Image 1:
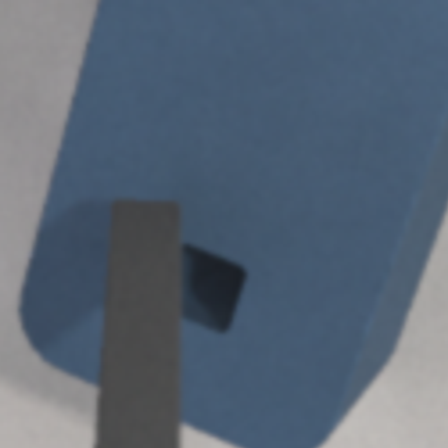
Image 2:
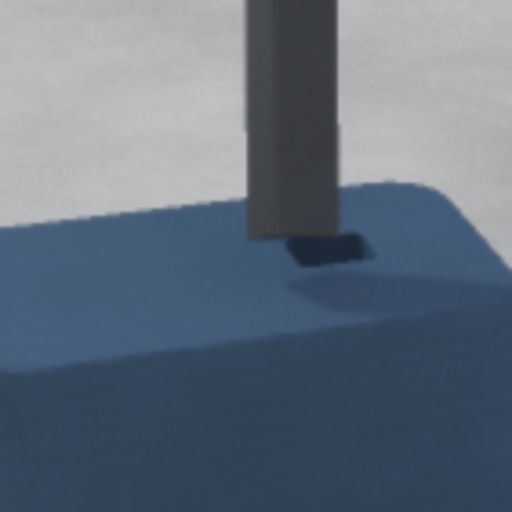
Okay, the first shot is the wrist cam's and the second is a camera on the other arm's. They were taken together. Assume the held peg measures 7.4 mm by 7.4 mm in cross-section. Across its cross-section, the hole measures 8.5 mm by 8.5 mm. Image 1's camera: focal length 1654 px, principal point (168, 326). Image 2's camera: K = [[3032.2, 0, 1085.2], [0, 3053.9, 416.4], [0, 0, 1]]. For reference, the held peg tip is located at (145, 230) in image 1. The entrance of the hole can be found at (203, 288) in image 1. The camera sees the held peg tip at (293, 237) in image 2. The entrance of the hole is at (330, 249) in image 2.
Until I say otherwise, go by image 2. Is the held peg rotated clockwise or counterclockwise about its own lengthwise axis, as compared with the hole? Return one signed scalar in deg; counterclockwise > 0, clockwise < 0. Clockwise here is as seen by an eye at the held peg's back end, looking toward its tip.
12
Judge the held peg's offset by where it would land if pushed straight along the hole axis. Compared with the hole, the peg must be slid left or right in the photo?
Right
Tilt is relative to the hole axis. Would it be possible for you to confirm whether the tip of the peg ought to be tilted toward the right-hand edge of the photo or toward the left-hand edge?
It ought to be tilted toward the right-hand edge.
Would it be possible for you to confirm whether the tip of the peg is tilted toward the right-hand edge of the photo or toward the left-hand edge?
It is tilted toward the left-hand edge.
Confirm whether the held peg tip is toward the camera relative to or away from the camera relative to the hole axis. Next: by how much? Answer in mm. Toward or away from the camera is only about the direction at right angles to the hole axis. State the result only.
Toward, 8.1 mm
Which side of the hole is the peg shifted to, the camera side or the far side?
The camera side, 8.1 mm.
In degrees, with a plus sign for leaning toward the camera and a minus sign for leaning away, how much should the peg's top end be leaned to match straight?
+25°
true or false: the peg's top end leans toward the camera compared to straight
false
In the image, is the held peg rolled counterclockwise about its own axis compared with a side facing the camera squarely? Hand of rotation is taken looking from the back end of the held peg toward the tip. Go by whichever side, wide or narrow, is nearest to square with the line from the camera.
Yes
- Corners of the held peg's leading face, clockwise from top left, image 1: (112, 198), (181, 201), (177, 262), (110, 259)
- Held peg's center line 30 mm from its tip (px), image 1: (139, 382)
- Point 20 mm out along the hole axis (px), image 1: (137, 338)
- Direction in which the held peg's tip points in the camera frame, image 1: [0.00, -0.52, 0.85]
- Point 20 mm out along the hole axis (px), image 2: (319, 71)
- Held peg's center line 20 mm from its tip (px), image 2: (291, 45)
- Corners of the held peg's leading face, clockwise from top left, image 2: (245, 238), (275, 235), (342, 236), (311, 240)
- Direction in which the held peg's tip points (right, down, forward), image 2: [0.01, 1.00, 0.00]
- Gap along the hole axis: 4.7 mm
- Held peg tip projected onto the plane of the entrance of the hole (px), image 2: (296, 279)
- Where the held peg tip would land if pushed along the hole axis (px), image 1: (160, 221)
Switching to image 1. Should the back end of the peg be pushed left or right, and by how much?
Left, 20°
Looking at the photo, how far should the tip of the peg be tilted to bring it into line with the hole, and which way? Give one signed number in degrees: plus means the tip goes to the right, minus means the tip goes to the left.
20°
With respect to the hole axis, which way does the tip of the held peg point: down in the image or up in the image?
Up
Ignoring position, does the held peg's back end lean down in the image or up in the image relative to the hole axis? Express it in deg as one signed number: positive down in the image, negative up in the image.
14
